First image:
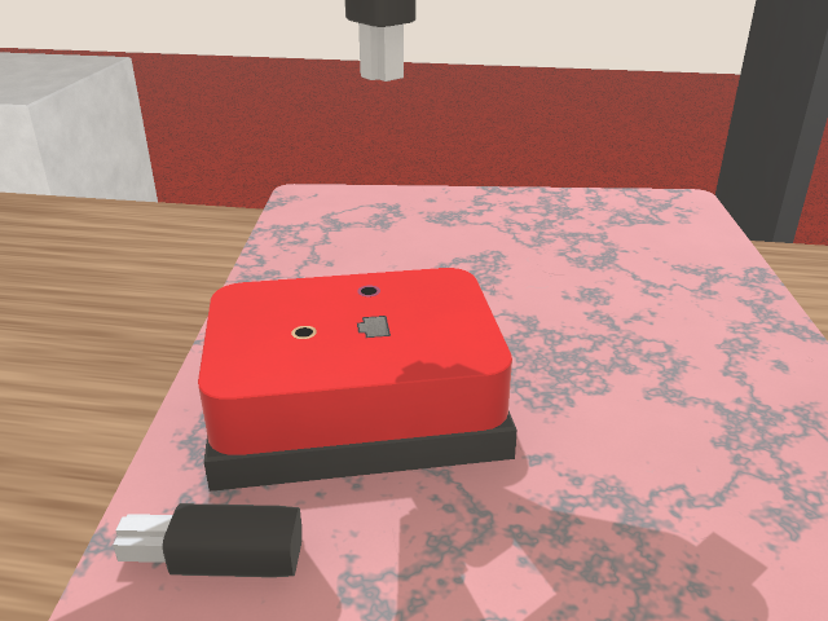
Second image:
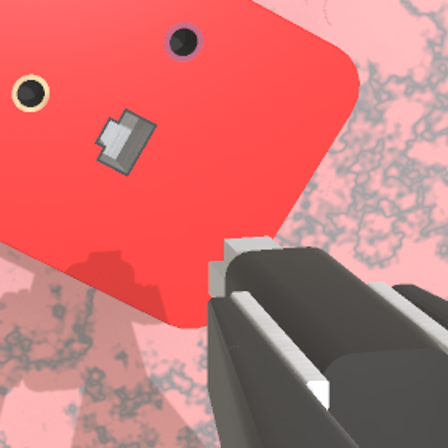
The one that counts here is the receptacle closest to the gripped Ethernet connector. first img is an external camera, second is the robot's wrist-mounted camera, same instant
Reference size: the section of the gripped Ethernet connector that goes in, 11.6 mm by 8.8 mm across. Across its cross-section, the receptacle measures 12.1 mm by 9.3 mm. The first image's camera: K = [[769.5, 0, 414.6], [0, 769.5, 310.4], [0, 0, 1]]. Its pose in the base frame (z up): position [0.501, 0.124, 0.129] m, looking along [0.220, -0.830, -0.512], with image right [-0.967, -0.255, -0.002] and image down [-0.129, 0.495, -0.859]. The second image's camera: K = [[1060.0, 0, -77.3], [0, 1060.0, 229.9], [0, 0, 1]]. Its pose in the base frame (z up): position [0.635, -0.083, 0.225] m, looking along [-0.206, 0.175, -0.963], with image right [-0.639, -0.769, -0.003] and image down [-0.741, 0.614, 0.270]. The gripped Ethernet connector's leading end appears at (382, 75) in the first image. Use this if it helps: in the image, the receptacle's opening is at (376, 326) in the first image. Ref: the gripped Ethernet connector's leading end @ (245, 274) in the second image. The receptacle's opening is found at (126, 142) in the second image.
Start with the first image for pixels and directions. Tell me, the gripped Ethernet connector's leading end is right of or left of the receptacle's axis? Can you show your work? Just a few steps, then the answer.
Tip at (382, 75), receptacle at (376, 326)
Gap along the axis ≈ 84.8 mm
Pushed straight in, it lands at (388, 328)
Its miss has a component of 11.7 px right
Scale that way ≈ 2.93 px/mm
Offset = 11.7 / 2.93 = 4.0 mm
=> Right
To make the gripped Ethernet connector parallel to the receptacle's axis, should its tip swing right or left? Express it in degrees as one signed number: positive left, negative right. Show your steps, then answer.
Tip at (382, 75)
10 mm back along its center line: (381, 39)
If it were straight, that would be at (381, 39)
The difference has a component of 0.0 px right
At about 3.6 px/mm, that's 0.0 / 3.6 = 0.0 mm
Its tail end leans asin(0.0 / 10) = 0° that way
=> 0
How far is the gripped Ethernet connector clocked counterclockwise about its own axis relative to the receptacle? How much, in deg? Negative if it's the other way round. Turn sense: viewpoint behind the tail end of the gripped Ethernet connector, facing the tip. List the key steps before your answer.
Across its tip, its midline runs from (369, 78) to (394, 73)
Matched to the receptacle, that would run from (366, 76) to (397, 75)
So it's rolled about 31° counterclockwise
=> 31
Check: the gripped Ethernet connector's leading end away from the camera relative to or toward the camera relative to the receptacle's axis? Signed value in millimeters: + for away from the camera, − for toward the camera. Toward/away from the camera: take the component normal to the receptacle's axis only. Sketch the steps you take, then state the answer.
The first image: tip at (382, 75), receptacle at (376, 326)
The second image: tip at (245, 274), receptacle at (126, 142)
Let g be the gap along the axis, d the offset away from the first image's camera, and s the offset to the right in the first image
s ≈ 4.0 mm
In the first image it looks 71.1 mm out along the axis: 0.85 g + 0.53 d = 71.1
In the second image it looks -0.7 mm across the axis (right is positive): 0.98 d + 0.22 s = -0.7
Solving: g = 84.7 mm, d = -1.6 mm
=> -1.6
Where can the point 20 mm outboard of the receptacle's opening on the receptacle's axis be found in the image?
(374, 274)
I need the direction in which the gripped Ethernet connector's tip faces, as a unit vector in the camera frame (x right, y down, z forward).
[0.00, 0.86, 0.51]
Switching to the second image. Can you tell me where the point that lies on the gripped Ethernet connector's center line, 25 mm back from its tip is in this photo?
(302, 335)
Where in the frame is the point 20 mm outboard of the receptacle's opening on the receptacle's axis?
(144, 161)
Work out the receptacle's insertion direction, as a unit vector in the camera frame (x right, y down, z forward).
[0.00, -0.27, 0.96]
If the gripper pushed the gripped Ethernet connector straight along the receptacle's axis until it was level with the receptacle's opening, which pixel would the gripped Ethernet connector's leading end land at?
(136, 158)
